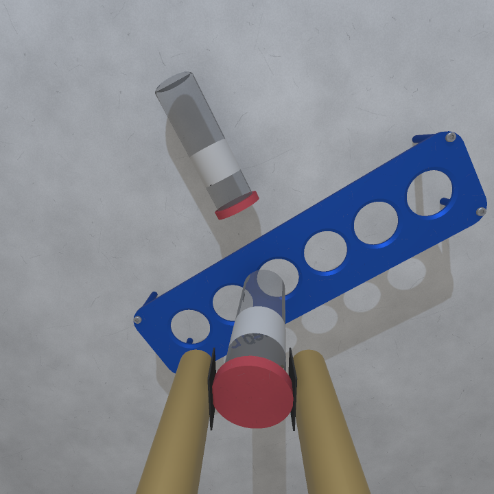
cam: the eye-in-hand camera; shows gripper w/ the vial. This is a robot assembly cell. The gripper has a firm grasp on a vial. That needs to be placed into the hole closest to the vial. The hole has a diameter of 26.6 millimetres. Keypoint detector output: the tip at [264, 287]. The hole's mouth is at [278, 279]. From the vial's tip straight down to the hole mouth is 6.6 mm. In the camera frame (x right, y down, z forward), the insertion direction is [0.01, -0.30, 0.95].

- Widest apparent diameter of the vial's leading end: 37 px
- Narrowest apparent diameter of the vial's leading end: 33 px
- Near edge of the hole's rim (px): [275, 259]
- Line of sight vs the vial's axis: 28.9 degrees
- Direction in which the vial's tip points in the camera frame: [0.10, -0.36, 0.93]
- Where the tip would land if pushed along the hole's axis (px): [263, 283]
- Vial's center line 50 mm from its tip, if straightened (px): [268, 333]
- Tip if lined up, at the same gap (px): [279, 283]

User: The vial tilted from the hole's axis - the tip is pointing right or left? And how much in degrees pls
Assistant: Right, 5.9 degrees

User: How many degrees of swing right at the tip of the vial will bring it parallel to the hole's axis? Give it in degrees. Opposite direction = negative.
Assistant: -5.9

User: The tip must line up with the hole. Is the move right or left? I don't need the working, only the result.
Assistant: Right

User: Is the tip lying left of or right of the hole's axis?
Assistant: Left

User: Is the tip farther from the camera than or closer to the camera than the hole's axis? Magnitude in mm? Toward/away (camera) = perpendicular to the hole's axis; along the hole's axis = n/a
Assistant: Farther, 1 mm

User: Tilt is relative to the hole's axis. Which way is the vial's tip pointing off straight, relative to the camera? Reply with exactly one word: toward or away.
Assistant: toward

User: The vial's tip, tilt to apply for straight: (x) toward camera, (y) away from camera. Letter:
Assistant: y
